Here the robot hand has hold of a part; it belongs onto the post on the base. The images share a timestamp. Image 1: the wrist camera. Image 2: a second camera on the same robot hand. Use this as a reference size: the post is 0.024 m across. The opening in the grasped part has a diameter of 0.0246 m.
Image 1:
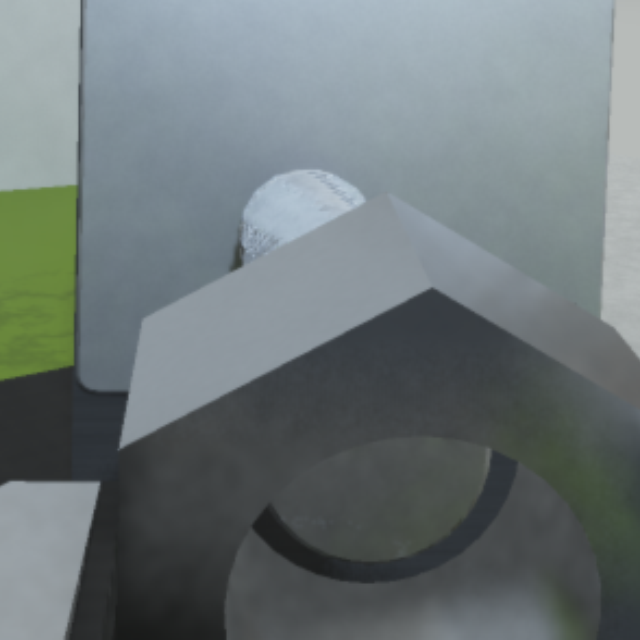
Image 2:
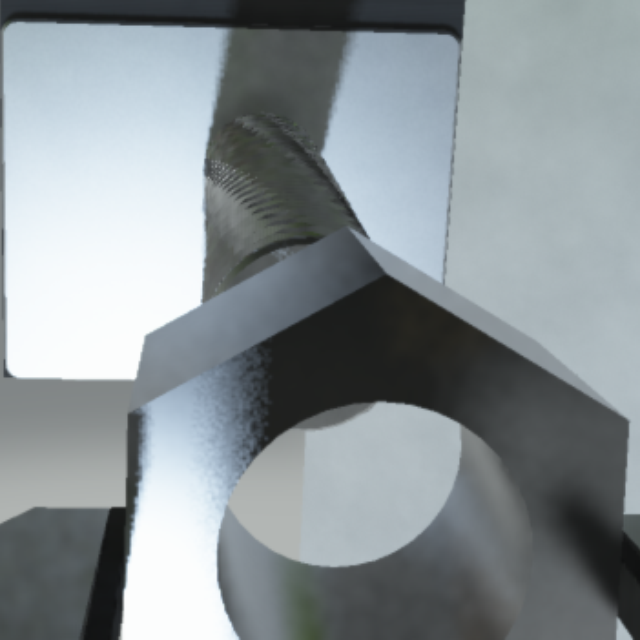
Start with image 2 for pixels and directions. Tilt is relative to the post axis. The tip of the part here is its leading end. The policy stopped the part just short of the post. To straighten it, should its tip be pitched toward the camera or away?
Its tip should be pitched toward the camera.

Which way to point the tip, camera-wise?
Toward the camera.

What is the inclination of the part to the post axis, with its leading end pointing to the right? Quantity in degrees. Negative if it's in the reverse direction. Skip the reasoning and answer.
-1

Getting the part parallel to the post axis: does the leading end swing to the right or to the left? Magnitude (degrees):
1° right

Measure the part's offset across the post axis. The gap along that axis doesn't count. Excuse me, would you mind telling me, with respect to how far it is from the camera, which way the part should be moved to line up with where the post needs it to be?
Nearer the camera

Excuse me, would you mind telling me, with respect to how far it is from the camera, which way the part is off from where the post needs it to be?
Too far from the camera
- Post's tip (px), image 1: (372, 450)
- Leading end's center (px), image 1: (373, 448)
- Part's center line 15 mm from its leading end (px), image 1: (400, 560)
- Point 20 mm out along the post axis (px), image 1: (406, 561)
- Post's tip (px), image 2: (307, 338)
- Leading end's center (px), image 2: (337, 447)
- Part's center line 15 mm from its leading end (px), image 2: (363, 522)
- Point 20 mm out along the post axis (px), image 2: (331, 426)
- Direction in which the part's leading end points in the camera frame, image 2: [-0.04, -0.08, 1.00]
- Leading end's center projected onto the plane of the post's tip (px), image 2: (321, 388)
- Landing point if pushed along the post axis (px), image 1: (355, 389)
